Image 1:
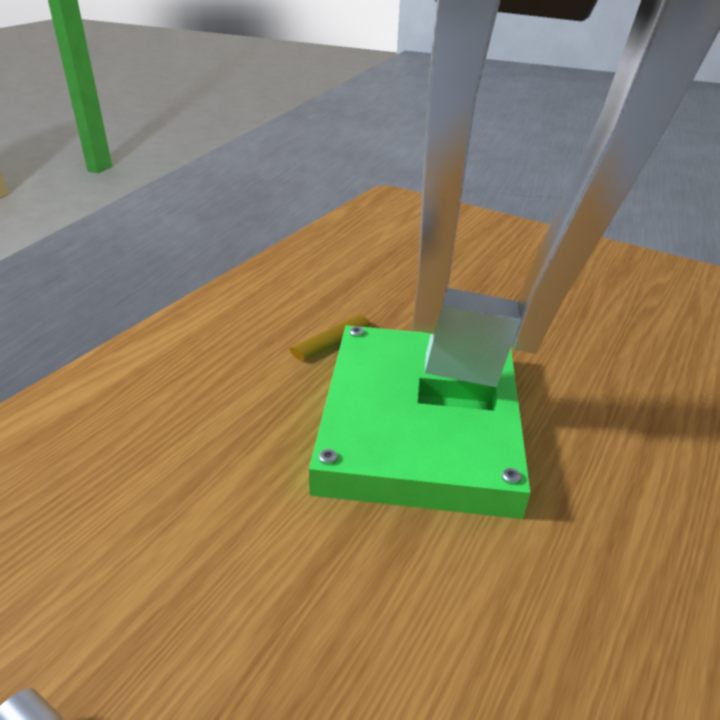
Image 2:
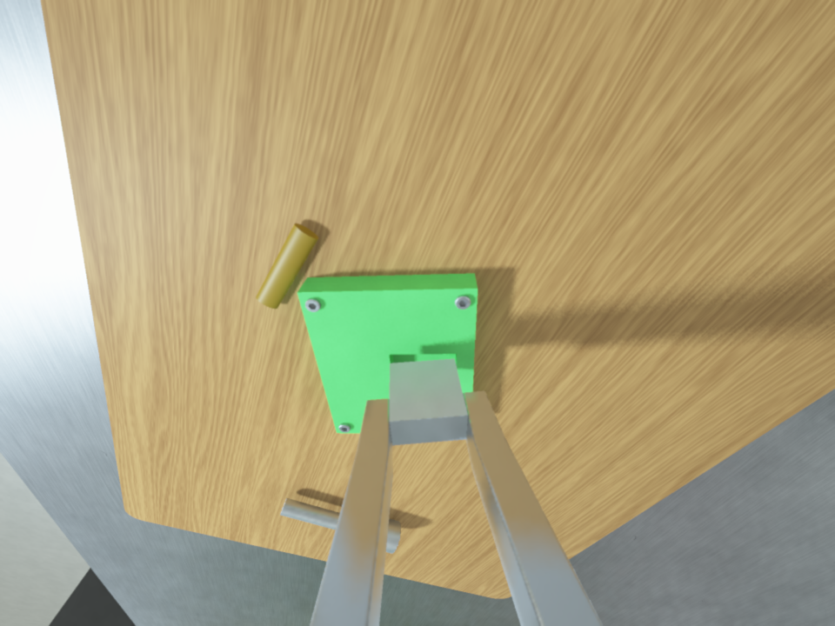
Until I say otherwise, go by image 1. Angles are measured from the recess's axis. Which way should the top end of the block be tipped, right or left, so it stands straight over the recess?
It should be tipped left.

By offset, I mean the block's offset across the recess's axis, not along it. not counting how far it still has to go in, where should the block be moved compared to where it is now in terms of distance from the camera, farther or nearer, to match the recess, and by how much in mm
nearer, 5 mm
